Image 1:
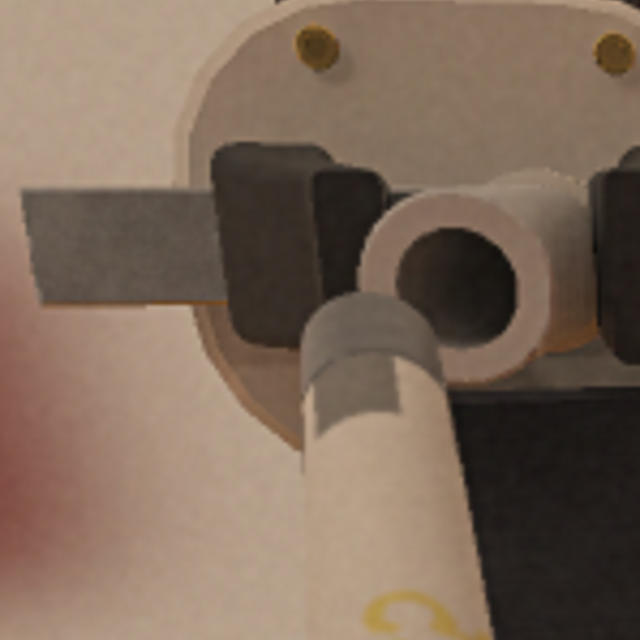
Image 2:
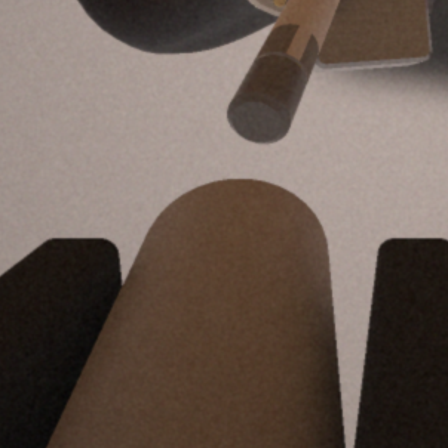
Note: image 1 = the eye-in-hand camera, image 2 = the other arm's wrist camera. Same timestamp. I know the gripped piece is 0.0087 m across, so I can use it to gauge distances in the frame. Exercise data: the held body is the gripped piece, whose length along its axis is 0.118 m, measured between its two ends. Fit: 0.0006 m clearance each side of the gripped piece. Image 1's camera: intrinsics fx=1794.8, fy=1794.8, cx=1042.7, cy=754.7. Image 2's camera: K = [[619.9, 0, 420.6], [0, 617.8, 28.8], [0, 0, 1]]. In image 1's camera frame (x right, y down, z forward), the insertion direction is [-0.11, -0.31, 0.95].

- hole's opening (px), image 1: (457, 288)
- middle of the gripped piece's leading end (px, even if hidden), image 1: (370, 349)
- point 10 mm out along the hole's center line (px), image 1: (432, 296)
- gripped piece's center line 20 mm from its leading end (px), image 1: (383, 475)
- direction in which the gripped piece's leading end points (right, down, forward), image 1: [-0.33, -0.54, 0.77]
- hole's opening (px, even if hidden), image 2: (237, 261)
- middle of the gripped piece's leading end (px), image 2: (256, 122)
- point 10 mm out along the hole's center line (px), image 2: (246, 207)
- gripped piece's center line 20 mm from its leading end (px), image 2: (291, 50)
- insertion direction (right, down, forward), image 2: [0.19, 0.19, -0.96]
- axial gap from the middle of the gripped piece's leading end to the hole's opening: 30.2 mm
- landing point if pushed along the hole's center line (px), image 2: (234, 238)
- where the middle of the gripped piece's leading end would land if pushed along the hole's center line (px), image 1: (458, 315)

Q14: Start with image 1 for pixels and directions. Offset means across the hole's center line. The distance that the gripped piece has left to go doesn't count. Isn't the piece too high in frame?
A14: No

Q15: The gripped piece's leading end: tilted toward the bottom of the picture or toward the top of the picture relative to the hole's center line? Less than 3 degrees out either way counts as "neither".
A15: up

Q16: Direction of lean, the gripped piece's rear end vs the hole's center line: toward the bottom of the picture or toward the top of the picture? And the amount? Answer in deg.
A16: 16.0 degrees down

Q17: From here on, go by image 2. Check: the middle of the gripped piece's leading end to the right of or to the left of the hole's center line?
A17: left

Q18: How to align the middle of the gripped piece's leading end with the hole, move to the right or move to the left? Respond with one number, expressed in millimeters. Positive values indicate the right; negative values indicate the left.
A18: 0.6

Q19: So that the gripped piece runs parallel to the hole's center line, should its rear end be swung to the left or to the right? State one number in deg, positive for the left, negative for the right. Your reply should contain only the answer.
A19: 9.2
